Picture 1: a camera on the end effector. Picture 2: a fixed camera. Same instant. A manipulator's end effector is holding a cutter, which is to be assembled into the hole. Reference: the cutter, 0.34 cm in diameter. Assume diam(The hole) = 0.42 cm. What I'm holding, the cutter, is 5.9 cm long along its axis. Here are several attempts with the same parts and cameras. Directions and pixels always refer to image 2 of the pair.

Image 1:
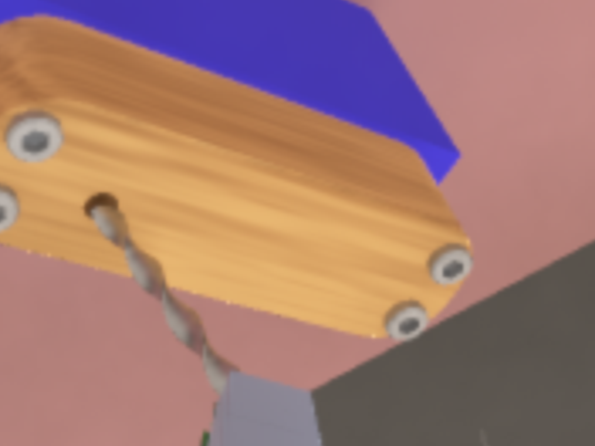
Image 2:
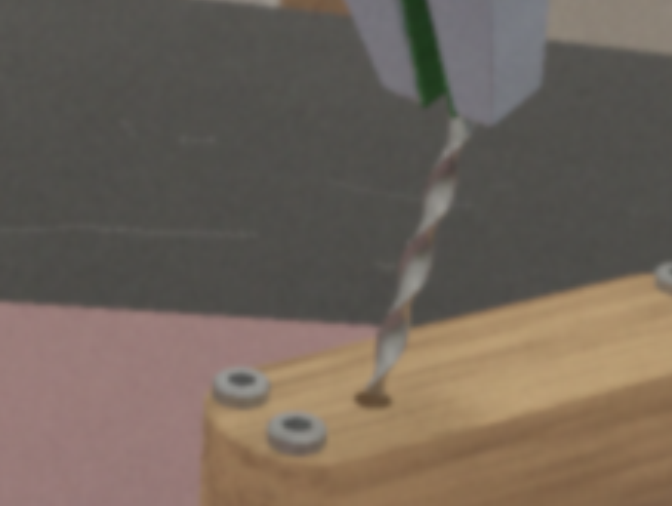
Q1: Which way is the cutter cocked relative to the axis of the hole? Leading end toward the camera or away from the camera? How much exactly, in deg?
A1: toward, 15.7°
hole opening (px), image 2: [373, 399]
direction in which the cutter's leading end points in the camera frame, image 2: [-0.31, 0.95, -0.01]

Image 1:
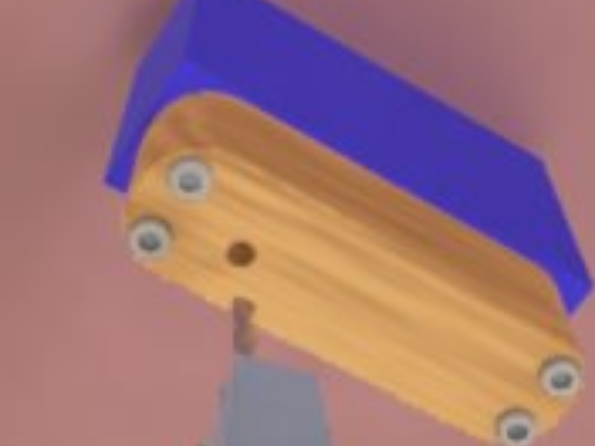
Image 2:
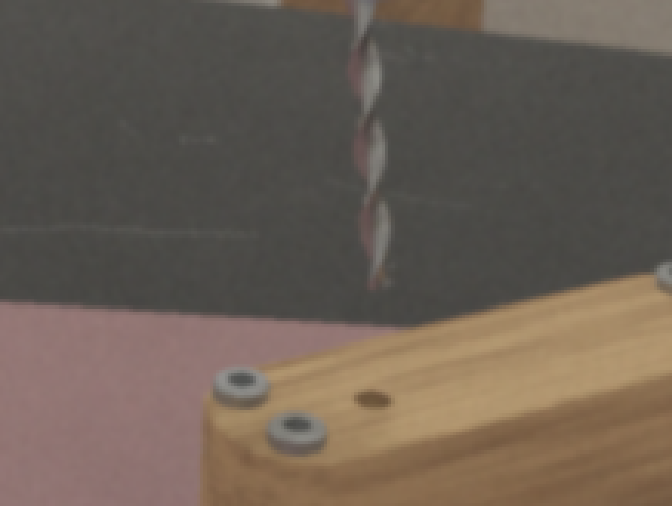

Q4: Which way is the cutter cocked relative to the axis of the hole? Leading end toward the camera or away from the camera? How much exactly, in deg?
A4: toward, 6.8°
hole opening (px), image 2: [373, 399]
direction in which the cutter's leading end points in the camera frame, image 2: [0.07, 0.99, 0.11]

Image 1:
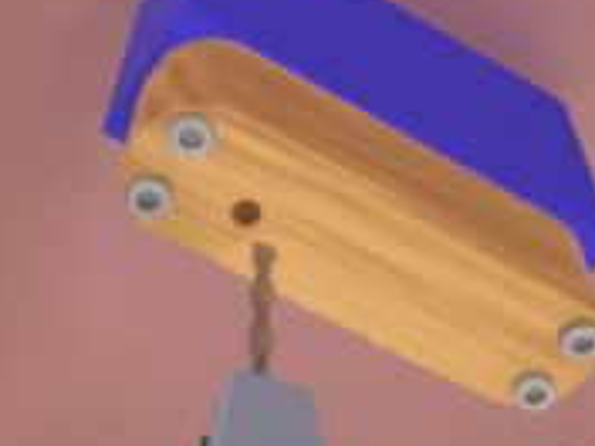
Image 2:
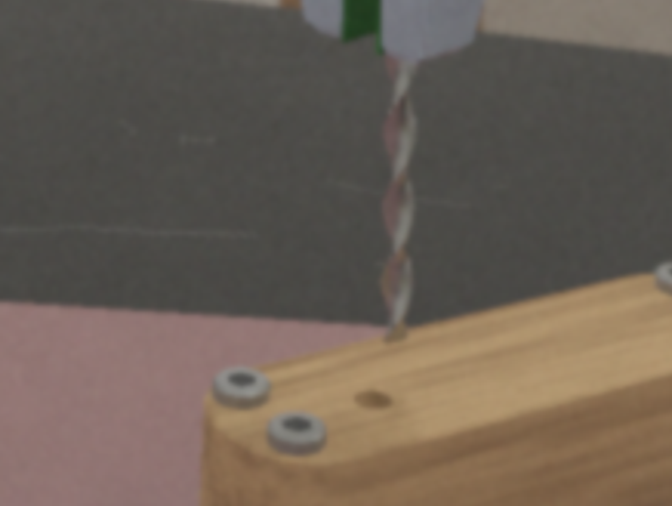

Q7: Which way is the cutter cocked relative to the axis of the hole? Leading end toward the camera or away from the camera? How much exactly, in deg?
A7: toward, 2.0°
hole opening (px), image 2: [373, 399]
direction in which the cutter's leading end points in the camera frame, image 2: [0.00, 0.98, 0.20]

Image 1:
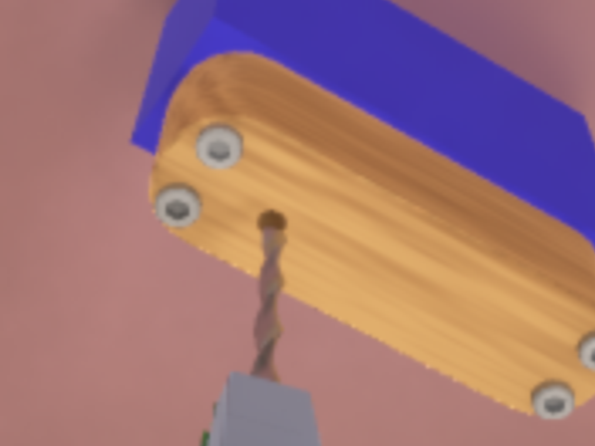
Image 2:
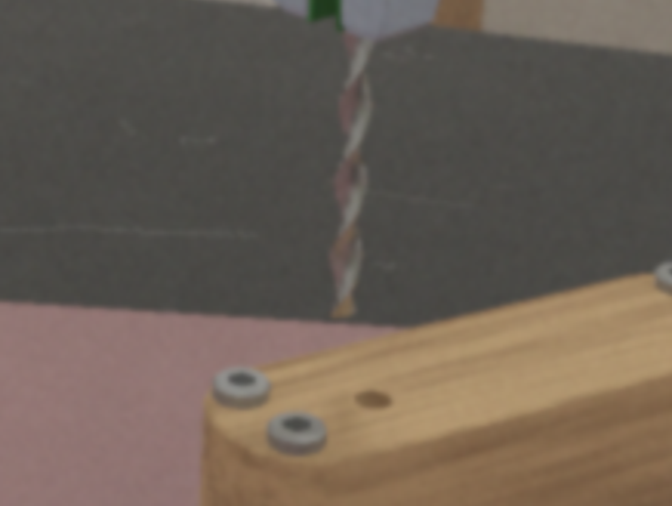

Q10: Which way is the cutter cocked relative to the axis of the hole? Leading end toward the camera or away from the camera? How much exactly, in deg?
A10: 0.0°
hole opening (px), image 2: [373, 399]
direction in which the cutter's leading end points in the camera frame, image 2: [-0.04, 0.97, 0.24]

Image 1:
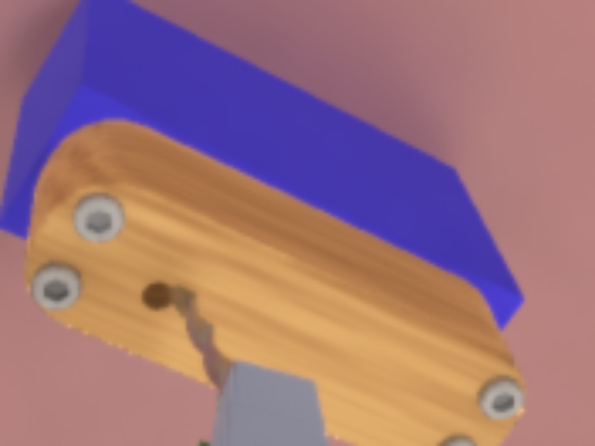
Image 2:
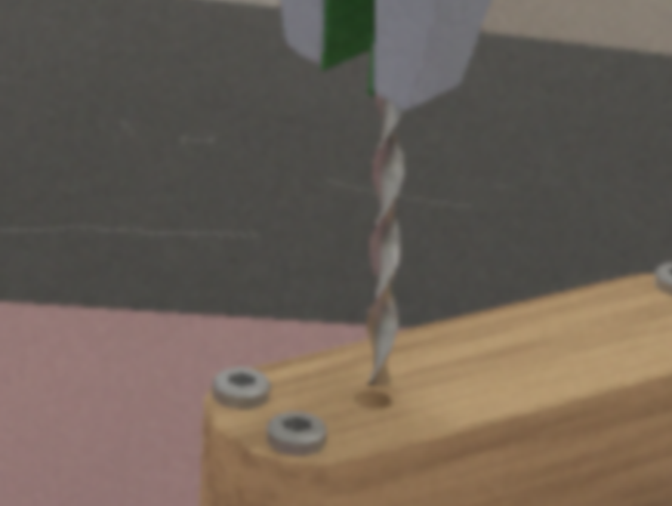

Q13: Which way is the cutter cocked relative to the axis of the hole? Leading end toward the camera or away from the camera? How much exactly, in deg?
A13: toward, 12.4°
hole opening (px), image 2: [373, 399]
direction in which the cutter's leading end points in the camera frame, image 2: [-0.04, 1.00, 0.03]

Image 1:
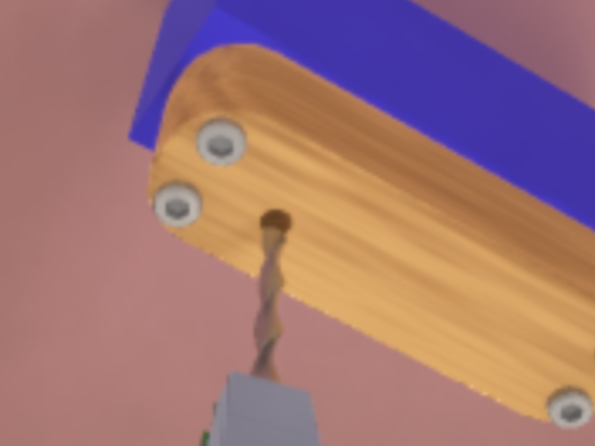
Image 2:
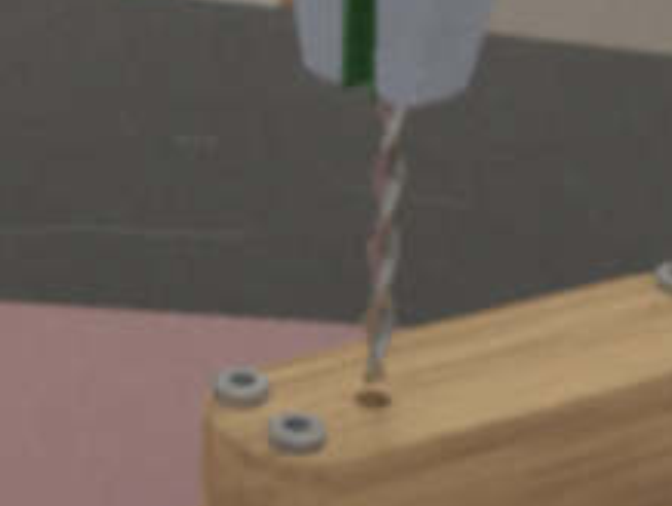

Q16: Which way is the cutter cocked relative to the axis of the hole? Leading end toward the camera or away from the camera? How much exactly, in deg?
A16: 0.0°
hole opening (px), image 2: [373, 399]
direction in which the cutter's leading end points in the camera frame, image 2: [-0.04, 0.97, 0.24]
